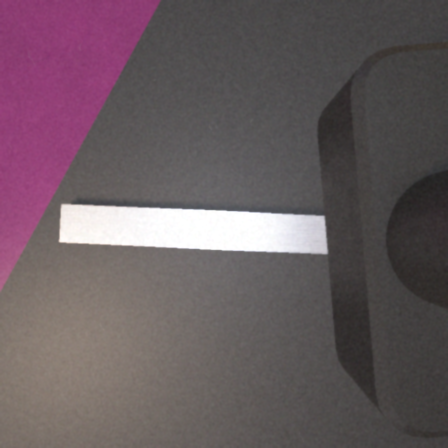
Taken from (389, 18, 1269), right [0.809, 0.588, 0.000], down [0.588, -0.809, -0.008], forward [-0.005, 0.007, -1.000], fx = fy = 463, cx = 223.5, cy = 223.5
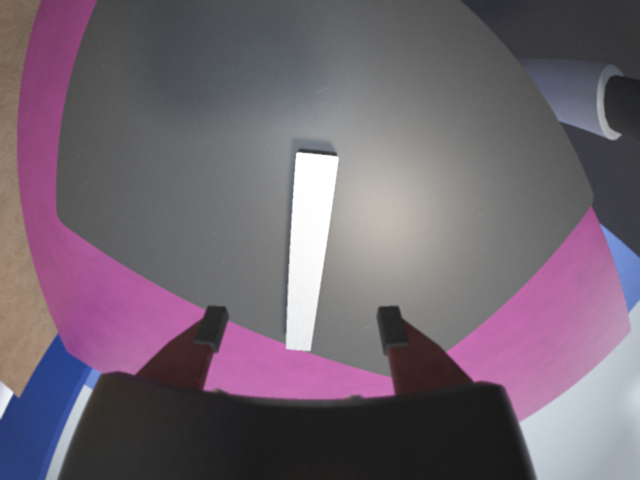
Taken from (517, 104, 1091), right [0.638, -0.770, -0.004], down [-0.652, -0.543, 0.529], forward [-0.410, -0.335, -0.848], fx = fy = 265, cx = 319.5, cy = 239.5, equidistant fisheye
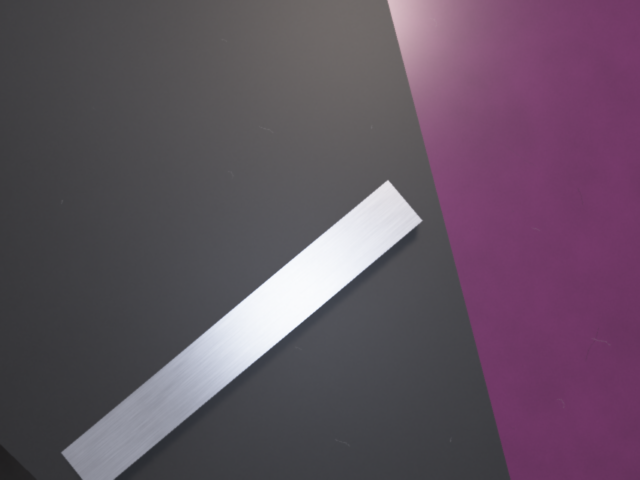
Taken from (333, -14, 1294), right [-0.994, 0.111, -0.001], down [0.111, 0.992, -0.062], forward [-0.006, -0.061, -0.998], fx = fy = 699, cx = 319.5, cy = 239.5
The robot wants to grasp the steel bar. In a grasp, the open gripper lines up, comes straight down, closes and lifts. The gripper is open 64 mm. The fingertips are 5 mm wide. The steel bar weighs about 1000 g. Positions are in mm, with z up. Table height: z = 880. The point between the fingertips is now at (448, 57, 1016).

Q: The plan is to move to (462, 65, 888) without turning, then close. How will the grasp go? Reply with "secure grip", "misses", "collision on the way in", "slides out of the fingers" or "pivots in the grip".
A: pivots in the grip
